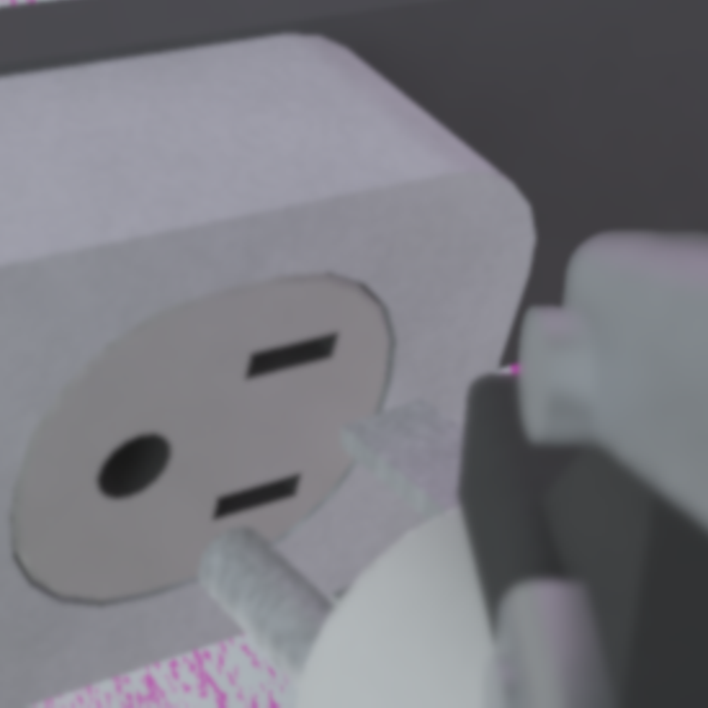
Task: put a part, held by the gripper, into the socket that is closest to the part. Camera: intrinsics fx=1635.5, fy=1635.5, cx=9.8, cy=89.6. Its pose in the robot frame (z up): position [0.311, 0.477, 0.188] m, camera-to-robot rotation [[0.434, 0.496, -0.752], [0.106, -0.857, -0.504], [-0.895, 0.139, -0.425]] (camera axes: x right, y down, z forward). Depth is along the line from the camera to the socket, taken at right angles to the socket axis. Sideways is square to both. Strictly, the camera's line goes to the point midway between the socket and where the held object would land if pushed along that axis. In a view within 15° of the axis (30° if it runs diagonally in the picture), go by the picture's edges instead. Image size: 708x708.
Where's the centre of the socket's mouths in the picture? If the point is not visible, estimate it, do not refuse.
(210, 445)
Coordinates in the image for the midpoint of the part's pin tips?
(306, 527)
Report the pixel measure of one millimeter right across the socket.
15.1
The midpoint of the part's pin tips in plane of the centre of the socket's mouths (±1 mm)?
no
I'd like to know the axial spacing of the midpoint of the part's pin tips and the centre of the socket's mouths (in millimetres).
8.9 mm
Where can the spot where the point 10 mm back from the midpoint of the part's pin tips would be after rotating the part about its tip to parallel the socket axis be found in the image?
(404, 647)
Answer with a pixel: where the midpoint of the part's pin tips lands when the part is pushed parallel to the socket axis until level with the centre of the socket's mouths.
(230, 434)
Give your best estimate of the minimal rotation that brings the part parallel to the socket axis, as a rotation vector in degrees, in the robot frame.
[0, 0, -11]
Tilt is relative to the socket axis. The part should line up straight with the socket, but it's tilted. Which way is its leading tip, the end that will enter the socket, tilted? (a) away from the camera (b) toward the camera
a
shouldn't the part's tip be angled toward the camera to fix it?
yes
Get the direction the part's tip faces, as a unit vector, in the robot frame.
[-0.98, -0.18, 0.00]
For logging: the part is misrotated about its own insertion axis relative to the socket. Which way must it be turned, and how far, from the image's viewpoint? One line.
clockwise 3 degrees
